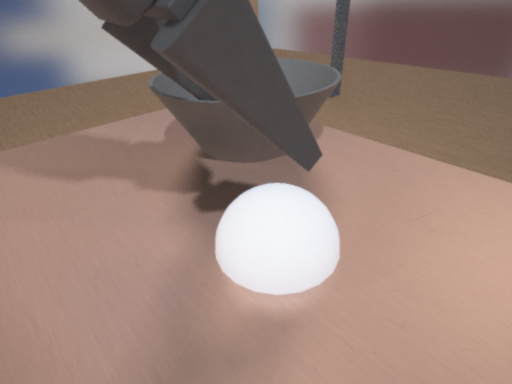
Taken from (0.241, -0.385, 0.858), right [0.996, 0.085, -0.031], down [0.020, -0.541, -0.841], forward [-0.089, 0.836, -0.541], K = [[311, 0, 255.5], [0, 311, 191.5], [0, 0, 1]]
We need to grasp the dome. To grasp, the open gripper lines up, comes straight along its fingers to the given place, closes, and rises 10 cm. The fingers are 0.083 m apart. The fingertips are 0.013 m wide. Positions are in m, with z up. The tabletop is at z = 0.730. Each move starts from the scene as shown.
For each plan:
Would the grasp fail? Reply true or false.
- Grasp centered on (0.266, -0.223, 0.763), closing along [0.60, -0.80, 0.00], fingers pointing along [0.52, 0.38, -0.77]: true
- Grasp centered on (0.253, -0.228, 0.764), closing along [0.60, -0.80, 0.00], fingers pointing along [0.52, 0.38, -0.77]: true
